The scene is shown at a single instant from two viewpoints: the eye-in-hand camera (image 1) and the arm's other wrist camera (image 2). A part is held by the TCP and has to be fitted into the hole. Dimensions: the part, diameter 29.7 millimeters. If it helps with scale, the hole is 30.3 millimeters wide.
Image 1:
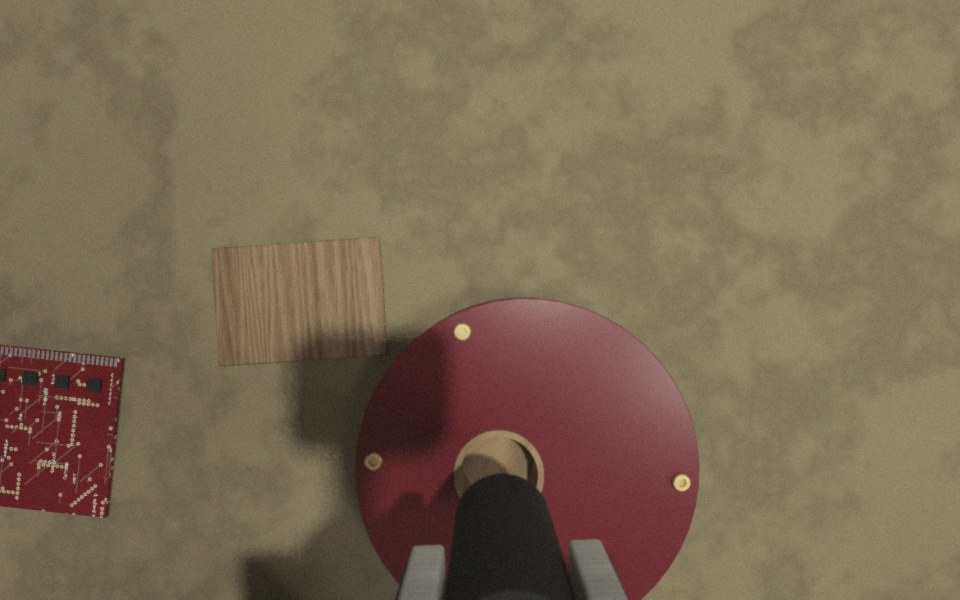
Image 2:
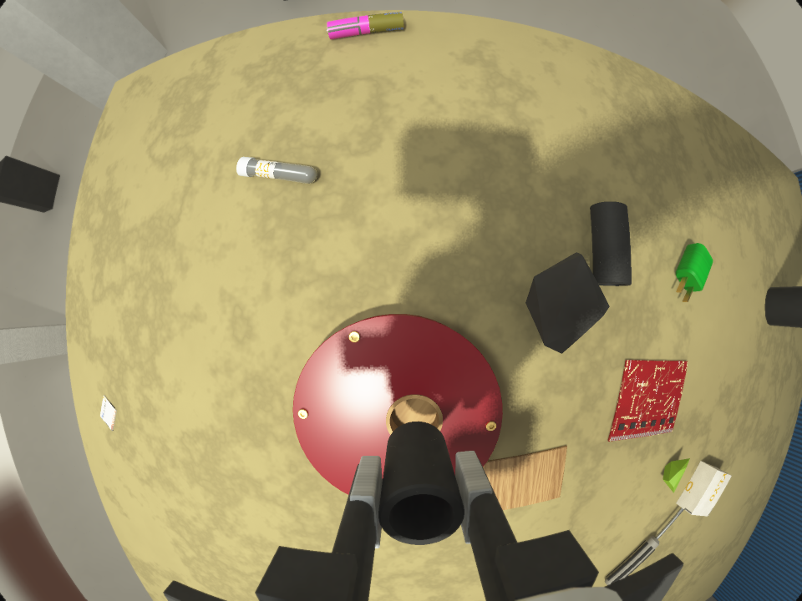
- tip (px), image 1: (502, 521)
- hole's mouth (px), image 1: (498, 475)
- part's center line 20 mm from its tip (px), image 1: (505, 558)
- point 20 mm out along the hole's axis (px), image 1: (500, 499)
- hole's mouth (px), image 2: (414, 421)
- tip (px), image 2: (416, 447)
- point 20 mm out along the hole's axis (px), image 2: (415, 435)
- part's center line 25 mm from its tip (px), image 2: (418, 472)
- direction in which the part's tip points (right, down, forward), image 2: [0.01, 0.00, 1.00]
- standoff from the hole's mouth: 35 mm
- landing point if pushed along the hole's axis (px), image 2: (414, 421)
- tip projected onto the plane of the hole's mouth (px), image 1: (498, 475)

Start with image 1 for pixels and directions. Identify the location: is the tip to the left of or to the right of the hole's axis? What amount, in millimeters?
0 mm
